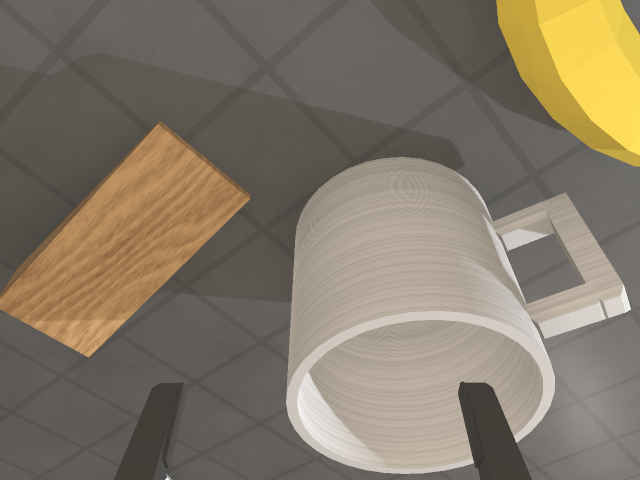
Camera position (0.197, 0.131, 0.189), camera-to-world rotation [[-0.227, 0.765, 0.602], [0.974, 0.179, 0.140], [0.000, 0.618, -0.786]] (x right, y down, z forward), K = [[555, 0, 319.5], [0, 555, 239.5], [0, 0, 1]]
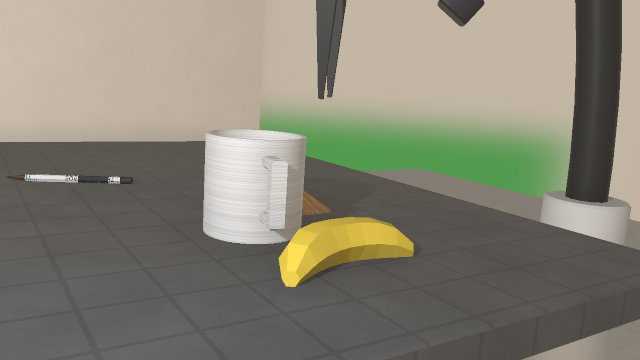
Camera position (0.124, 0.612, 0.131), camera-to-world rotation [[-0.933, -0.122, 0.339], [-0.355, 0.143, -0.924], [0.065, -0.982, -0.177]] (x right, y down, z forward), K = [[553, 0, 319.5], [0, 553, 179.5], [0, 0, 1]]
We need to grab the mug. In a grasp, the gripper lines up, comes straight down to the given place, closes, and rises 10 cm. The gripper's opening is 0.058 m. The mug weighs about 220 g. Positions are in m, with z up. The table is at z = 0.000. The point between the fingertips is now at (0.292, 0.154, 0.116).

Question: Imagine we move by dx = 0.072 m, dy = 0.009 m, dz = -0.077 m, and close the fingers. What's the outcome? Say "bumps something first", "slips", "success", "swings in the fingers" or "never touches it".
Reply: success

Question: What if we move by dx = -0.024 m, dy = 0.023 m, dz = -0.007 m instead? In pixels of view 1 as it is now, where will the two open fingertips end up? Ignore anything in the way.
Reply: (317, 304) and (606, 303)

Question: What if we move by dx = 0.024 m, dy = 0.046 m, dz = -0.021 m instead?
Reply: (358, 398) and (565, 398)
